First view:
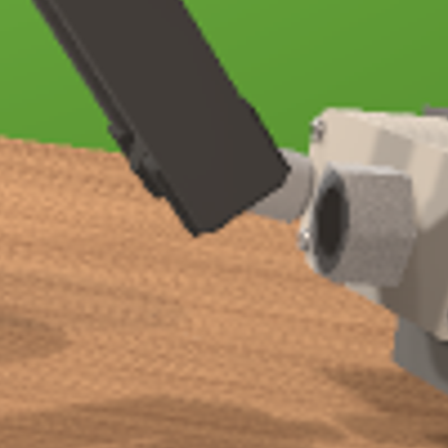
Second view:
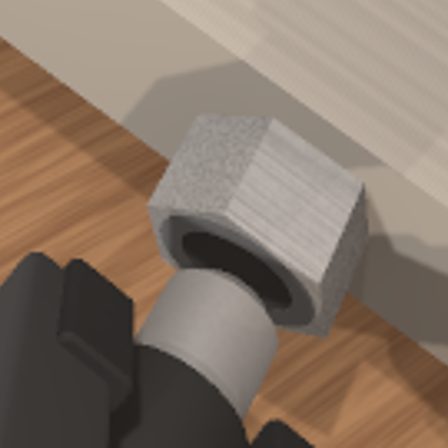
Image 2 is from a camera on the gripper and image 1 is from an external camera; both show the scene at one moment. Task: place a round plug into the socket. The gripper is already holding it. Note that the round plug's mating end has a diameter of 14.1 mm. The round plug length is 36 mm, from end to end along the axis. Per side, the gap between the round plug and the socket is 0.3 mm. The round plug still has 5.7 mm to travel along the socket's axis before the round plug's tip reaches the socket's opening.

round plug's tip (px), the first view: (306, 192)
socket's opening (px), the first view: (330, 222)
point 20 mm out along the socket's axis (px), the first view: (237, 215)
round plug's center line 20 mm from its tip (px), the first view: (214, 165)
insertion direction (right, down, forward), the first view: [0.94, 0.03, 0.35]
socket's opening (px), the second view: (235, 271)
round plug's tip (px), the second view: (229, 302)
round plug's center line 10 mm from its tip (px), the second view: (189, 375)
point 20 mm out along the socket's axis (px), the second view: (157, 430)
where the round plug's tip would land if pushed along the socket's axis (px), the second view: (250, 258)
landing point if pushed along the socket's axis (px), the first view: (333, 194)
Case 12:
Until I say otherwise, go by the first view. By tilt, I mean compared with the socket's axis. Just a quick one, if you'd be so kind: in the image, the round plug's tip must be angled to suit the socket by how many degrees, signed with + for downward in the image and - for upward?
-11.3°
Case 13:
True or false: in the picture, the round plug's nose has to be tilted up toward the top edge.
True
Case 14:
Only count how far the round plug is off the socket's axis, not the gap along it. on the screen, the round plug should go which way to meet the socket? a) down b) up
a
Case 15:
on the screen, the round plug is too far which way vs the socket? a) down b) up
b
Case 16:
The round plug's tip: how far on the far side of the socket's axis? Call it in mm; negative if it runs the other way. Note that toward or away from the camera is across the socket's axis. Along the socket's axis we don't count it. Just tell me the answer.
-0.4
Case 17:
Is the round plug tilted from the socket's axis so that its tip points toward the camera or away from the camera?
toward
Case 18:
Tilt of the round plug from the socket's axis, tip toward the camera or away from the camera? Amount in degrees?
toward, 3.1°
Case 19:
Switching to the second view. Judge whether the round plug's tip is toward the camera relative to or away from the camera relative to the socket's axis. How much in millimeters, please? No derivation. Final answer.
toward, 5.7 mm
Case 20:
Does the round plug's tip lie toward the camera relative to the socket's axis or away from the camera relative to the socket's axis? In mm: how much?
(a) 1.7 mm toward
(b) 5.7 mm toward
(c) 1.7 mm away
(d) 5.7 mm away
b
